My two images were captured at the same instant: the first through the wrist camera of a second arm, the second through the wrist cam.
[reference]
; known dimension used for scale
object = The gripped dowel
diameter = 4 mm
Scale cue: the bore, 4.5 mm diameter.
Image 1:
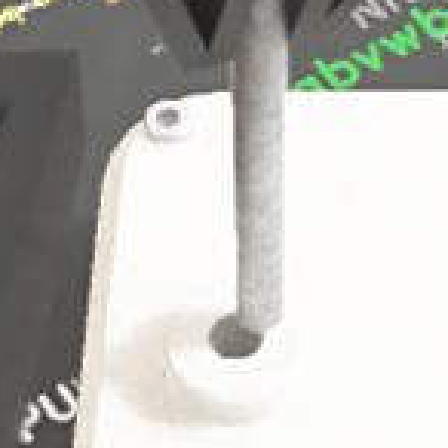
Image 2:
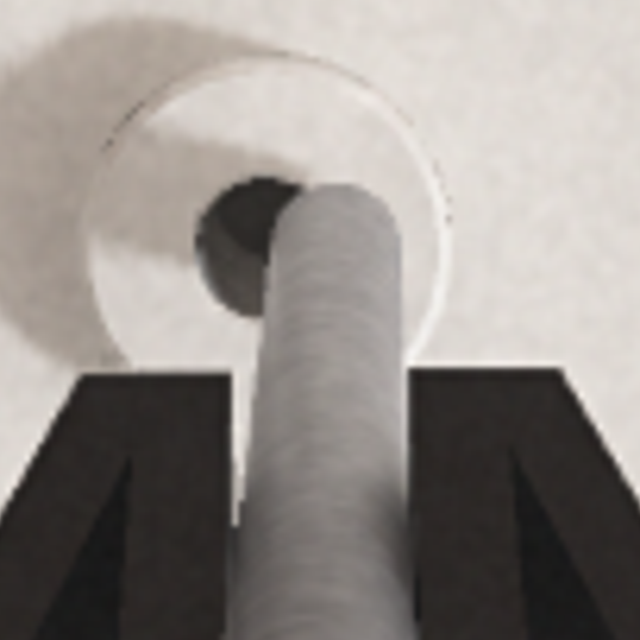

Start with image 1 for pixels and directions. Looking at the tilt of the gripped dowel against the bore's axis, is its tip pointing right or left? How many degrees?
left, 1 degree
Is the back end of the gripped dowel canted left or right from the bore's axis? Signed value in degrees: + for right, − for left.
1
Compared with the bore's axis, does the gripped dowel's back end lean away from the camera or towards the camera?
towards
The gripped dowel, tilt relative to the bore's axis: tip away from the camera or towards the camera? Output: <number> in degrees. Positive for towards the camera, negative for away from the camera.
-4
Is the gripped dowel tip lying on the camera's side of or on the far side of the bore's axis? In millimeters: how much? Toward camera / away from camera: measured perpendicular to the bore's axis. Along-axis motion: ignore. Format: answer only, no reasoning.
far side, 1 mm
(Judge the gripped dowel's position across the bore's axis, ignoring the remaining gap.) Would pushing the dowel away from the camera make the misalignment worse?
Yes
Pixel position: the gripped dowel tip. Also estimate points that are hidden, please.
[260, 310]
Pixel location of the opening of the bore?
[235, 336]
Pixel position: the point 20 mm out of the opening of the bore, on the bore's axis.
[226, 183]
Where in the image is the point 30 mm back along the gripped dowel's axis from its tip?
[258, 90]
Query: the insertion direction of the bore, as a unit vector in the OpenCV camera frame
[-0.05, 0.75, 0.66]
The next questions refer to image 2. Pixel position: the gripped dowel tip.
[336, 247]
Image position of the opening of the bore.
[264, 249]
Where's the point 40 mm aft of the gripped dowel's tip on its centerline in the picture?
[322, 567]
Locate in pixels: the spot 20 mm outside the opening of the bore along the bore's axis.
[245, 330]
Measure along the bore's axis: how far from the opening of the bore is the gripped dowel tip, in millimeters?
2 mm
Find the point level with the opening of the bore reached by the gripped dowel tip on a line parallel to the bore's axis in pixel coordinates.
[336, 240]
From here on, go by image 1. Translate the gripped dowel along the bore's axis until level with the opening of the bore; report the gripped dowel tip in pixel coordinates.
[261, 325]
